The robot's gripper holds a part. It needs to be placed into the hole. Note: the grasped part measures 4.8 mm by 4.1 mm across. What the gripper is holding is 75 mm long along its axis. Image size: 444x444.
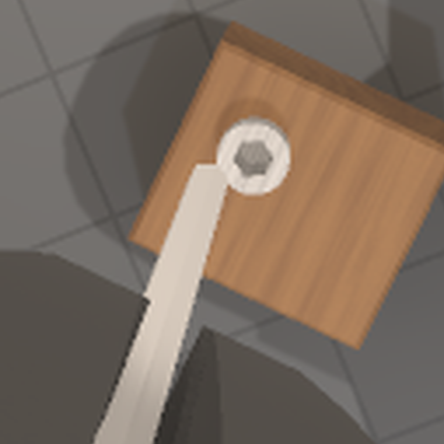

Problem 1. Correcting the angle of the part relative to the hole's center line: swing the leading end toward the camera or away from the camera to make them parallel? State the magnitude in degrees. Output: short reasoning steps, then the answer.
Leading end at (208, 181)
50 mm back along its center line: (131, 407)
If it were straight, that would be at (126, 399)
The difference has a component of 7.0 px away from the camera
At about 13.11 px/mm, that's 7.0 / 13.11 = 0.5 mm
Its rear end leans asin(0.5 / 50) = 1° that way, so its leading end points toward the camera
=> 1° away

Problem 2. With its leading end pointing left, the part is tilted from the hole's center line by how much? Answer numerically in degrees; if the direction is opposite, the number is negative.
1

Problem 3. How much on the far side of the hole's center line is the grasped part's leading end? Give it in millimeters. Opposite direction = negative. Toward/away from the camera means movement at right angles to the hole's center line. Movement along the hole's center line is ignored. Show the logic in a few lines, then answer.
Leading end at (208, 181), hole at (253, 159)
Gap along the axis ≈ 27.8 mm
Pushed straight in, it lands at (232, 116)
Its miss has a component of 33.9 px toward the camera
Scale that way ≈ 7.11 px/mm
Offset = 33.9 / 7.11 = 4.8 mm
=> -4.8

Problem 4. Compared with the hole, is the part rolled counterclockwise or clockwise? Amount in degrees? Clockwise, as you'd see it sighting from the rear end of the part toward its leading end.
0°
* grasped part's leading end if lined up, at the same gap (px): (233, 231)
